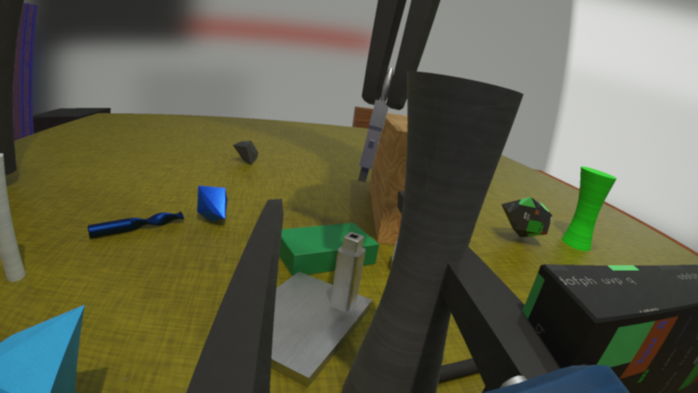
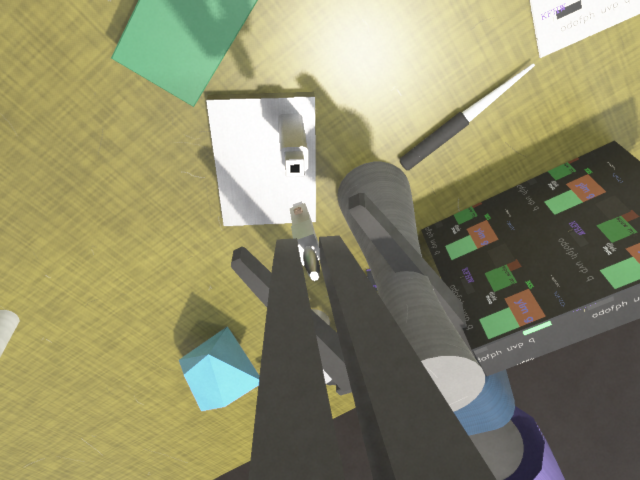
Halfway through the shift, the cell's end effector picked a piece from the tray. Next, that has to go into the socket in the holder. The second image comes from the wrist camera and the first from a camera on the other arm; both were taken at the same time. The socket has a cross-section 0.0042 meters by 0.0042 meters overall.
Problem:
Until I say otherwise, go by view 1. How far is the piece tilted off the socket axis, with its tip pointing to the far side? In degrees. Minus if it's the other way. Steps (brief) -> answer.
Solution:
If it were straight, the piece would be seen about 74° from end-on
It's seen about 86° from end-on
Its rear end leans 86 - 74 = 12° to the far side, so its tip points to the near side
Answer: -12
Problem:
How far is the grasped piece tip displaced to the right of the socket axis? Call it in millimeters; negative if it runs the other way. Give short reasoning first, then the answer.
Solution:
Tip at [361, 181], socket at [353, 236]
Gap along the axis ≈ 29.5 mm
Pushed straight in, it lands at [353, 236]
Its miss has a component of 0.1 px left
Scale that way ≈ 1.95 px/mm
Offset = 0.1 / 1.95 = 0.1 mm
Answer: -0.1
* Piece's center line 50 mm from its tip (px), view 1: [387, 82]
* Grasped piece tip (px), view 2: [298, 207]
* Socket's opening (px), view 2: [295, 168]
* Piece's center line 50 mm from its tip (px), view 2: [311, 264]
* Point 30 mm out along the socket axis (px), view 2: [298, 207]
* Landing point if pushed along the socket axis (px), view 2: [295, 168]
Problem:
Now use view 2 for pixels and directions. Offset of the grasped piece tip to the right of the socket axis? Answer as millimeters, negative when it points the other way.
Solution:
0.0
